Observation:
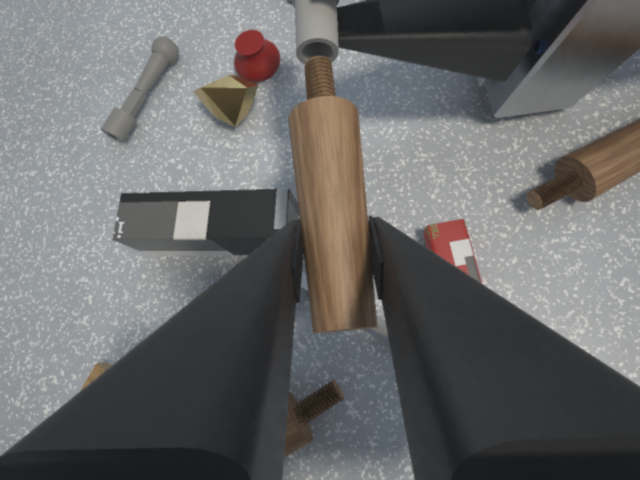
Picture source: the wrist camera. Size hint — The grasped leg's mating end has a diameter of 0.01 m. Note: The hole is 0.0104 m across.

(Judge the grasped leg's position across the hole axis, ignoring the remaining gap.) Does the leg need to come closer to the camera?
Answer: Yes.
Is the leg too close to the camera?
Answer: No.
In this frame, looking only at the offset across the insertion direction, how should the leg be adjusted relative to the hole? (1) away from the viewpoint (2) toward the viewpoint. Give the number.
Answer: 2
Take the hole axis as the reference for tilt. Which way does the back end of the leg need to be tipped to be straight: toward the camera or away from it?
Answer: The back end needs to be tipped away from the camera.
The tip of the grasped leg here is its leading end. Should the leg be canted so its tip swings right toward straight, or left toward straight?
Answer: Right
